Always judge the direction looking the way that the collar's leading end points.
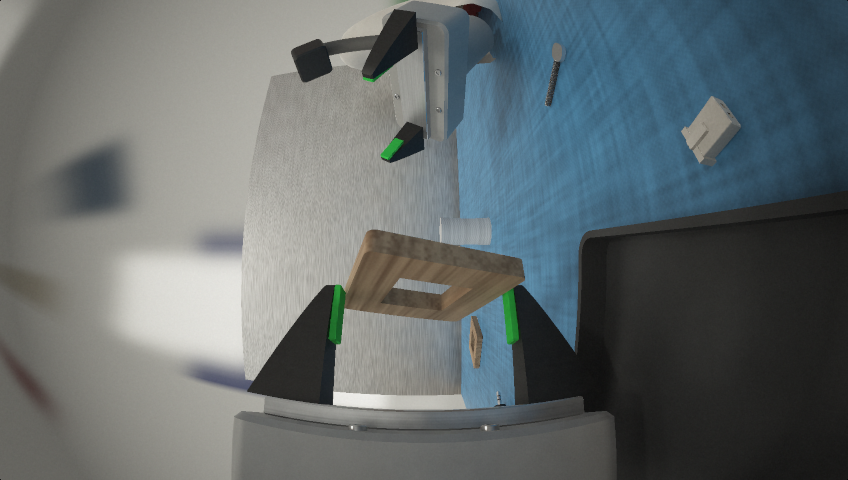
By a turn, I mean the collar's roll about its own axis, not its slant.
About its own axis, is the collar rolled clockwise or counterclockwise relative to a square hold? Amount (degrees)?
Clockwise, 21°
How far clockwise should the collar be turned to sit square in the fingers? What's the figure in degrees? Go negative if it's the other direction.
-21
